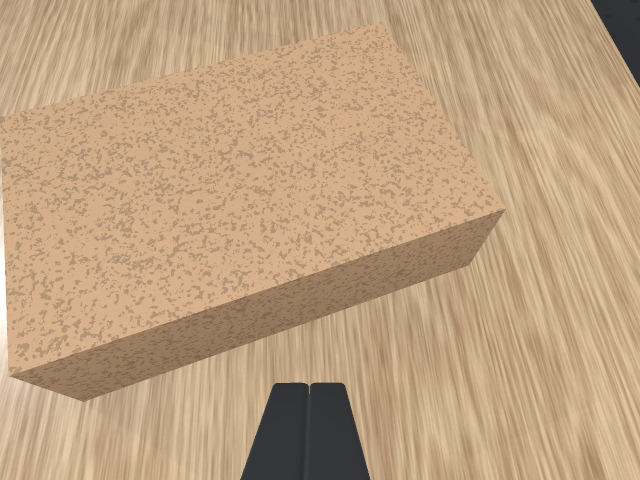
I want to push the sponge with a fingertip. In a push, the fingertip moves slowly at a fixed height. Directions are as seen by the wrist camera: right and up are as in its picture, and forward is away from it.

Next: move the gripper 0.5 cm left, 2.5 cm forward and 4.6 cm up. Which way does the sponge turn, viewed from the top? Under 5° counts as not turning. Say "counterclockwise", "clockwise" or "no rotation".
counterclockwise

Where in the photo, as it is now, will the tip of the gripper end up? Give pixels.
[293, 212]

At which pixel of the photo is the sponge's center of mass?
[245, 194]

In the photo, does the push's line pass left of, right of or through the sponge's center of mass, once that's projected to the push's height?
Right of it
